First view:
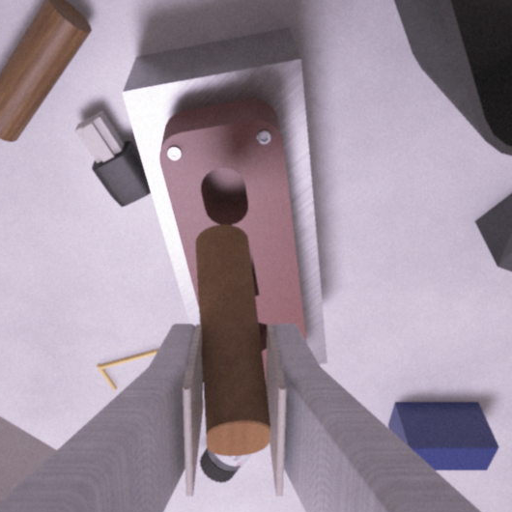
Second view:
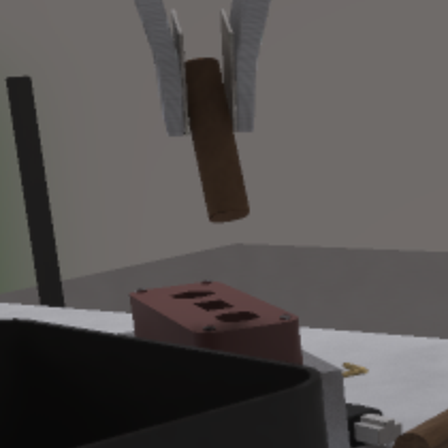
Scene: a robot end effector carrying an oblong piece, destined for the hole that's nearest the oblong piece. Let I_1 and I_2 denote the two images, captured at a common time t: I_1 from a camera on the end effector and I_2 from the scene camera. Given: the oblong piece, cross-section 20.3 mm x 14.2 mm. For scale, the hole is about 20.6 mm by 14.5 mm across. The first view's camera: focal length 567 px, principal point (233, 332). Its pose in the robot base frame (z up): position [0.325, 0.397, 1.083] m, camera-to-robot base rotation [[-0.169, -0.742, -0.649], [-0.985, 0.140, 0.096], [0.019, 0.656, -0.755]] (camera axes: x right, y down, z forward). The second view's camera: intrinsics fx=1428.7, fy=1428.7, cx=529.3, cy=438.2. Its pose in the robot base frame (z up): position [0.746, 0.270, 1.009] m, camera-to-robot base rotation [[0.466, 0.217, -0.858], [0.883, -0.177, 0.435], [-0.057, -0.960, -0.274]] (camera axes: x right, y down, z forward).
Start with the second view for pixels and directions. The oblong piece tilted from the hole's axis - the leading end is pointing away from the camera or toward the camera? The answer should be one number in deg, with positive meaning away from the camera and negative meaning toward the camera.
-17

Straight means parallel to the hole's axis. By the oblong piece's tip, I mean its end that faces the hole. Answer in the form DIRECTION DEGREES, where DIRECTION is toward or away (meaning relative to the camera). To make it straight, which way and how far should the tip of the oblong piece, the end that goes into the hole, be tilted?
away 17

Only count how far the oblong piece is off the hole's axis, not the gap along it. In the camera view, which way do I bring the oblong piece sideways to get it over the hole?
To the left

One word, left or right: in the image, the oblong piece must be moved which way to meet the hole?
left

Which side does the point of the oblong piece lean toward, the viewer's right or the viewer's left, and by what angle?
The viewer's right, 5°

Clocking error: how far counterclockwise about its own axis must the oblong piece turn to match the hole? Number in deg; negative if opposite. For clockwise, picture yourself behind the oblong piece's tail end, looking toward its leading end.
10

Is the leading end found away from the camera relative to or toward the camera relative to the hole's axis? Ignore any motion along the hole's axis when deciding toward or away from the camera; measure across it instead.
toward

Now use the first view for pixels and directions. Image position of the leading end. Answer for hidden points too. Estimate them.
(222, 249)

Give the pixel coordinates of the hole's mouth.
(224, 197)

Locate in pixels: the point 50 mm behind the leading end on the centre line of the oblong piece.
(237, 421)

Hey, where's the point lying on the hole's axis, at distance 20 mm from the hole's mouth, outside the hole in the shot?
(225, 229)

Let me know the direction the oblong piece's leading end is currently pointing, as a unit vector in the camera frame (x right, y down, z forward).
[-0.08, -0.85, 0.53]

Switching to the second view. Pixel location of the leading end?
(229, 216)

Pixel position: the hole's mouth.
(237, 316)

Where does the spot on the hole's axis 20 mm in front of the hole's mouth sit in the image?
(230, 262)

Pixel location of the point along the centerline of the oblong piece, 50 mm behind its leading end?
(201, 78)

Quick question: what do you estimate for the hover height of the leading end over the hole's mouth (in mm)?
36.9 mm

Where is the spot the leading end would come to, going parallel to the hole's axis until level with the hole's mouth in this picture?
(241, 318)

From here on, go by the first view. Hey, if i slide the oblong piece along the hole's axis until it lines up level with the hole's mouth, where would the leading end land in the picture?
(221, 186)
